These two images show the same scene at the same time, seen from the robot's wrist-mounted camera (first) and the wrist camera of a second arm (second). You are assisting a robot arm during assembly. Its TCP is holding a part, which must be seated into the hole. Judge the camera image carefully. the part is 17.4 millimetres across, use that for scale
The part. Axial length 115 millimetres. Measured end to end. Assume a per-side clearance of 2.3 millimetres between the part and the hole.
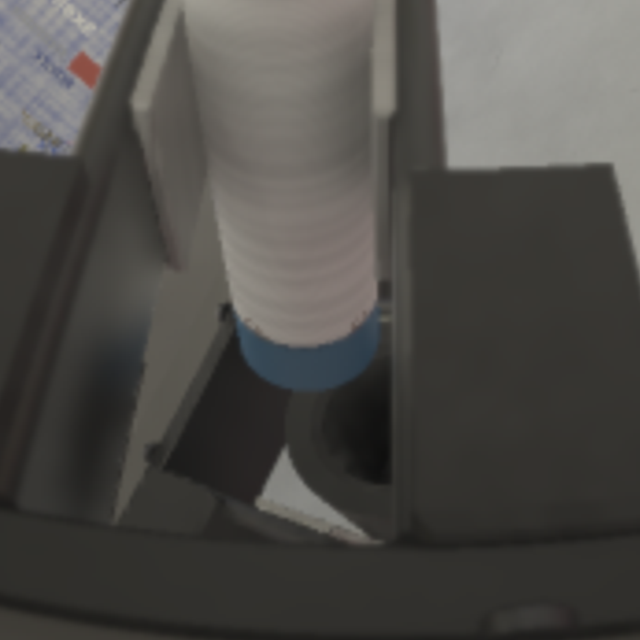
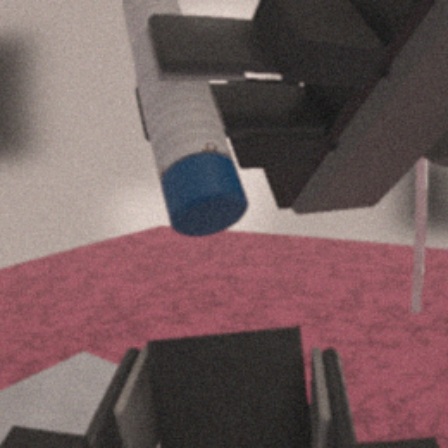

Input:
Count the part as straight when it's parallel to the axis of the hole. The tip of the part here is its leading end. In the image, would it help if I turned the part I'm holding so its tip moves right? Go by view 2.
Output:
No
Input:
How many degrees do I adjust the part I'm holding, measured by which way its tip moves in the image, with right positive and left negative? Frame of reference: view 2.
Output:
-11°
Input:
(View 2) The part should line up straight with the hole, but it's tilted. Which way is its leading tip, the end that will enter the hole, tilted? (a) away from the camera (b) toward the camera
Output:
b
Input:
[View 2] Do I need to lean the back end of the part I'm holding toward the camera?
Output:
Yes.
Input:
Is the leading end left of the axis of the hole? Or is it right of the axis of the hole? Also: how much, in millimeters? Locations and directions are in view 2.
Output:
left, 0.4 mm
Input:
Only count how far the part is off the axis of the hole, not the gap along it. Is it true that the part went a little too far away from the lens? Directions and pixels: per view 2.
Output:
No
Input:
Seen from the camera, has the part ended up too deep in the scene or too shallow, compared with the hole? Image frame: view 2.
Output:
Too shallow
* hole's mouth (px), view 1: (391,414)
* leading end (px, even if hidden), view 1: (309,339)
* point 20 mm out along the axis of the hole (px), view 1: (346,359)
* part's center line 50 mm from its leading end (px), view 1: (282,41)
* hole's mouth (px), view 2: (223,333)
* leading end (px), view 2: (211,218)
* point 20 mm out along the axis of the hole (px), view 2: (214,242)
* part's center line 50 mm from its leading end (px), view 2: (166,65)
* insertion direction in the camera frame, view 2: [0.11, 0.98, -0.14]
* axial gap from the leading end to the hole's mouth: 24.3 mm
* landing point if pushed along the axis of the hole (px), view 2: (221,334)
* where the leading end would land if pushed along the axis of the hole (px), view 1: (368,408)
